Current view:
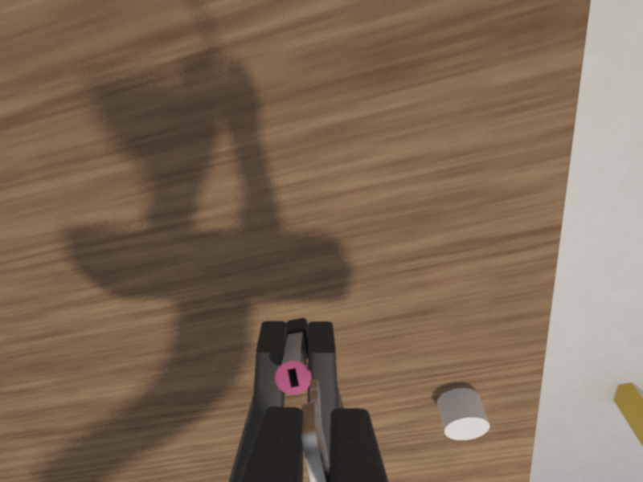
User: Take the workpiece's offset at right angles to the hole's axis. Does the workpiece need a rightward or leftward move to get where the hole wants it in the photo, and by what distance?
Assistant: Leftward, 7.3 mm
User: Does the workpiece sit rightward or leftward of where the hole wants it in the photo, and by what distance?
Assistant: Rightward, 7.3 mm
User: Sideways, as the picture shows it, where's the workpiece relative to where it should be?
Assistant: Too far right
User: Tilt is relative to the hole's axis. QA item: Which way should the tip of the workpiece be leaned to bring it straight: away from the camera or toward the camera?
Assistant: The tip should be leaned 2.1° toward the camera.
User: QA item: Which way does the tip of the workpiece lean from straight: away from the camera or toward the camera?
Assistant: The tip leans 2.1° away from the camera.
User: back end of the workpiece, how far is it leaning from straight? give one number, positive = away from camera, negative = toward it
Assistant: -2.1°
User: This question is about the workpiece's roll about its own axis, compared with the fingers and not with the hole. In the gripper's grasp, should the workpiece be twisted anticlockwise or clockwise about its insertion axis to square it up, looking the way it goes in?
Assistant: Clockwise
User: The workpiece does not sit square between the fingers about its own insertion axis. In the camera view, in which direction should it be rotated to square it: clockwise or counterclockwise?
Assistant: Clockwise
